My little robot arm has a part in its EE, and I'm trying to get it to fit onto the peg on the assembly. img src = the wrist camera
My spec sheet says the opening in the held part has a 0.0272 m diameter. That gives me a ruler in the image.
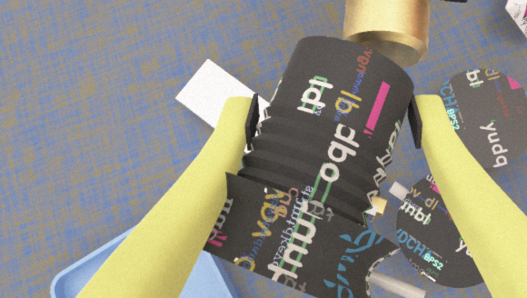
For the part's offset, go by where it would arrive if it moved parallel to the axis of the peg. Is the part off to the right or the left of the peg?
It's off to the left.
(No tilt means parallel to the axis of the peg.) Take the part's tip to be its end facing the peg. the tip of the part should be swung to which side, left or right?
left
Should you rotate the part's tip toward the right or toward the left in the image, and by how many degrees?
Toward the left, 15°
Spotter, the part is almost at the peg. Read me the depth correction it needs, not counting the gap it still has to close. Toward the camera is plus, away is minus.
-6.0 mm
